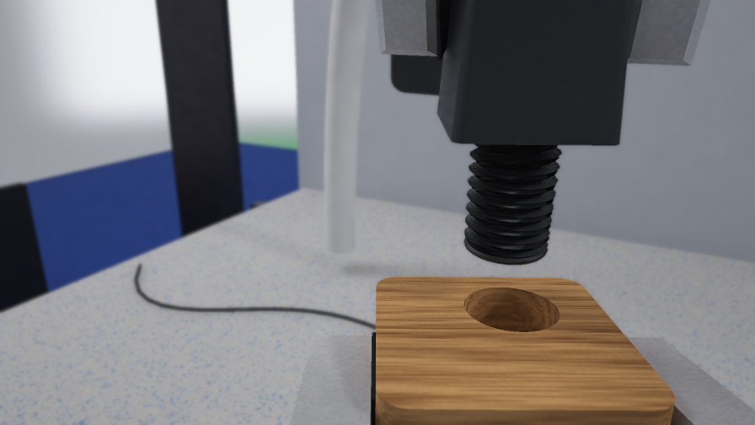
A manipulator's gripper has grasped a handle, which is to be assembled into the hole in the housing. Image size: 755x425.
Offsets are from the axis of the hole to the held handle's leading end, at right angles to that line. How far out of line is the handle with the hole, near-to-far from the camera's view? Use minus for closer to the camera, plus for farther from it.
+5.6 mm
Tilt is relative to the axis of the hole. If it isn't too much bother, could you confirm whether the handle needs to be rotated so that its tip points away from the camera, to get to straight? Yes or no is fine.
No
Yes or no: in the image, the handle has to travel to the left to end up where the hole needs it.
No
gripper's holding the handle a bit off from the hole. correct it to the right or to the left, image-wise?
to the right
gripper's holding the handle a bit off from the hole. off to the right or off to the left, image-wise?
to the left
